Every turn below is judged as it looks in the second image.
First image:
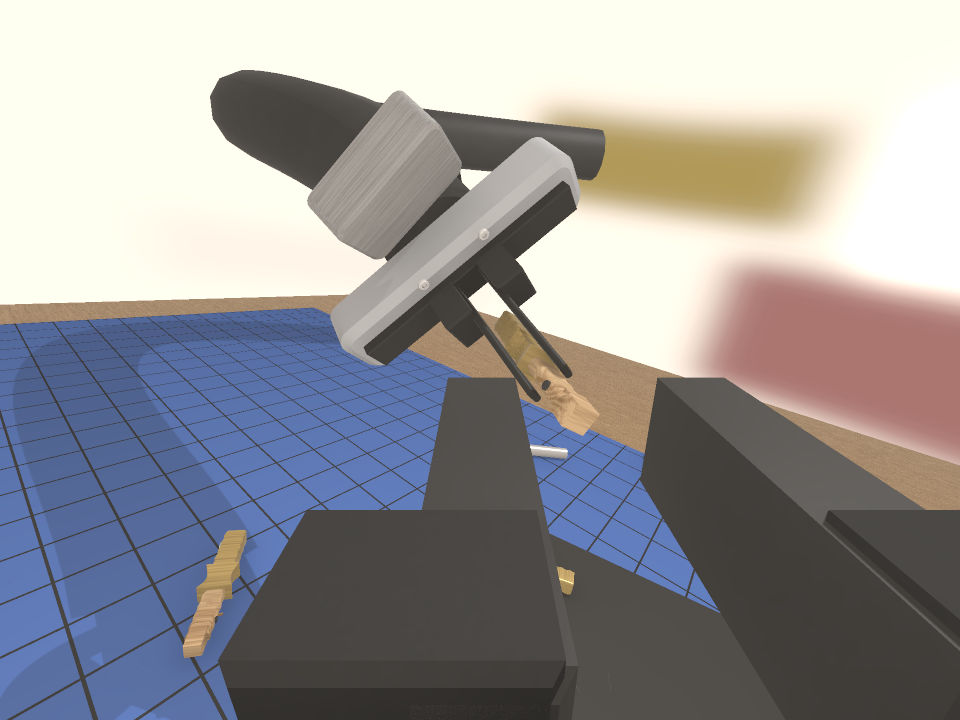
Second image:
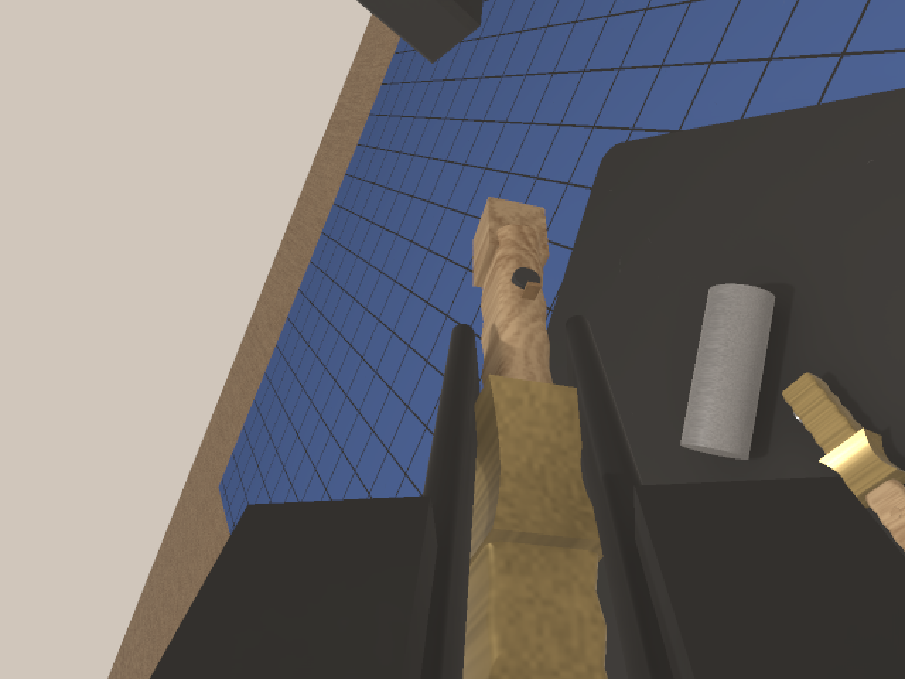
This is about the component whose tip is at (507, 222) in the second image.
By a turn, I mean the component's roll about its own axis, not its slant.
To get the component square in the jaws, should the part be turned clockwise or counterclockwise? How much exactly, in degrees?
counterclockwise, 20.3 degrees
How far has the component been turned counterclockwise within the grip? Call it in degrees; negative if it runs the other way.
-20.3
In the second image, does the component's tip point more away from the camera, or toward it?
away
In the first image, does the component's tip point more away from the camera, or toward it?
toward
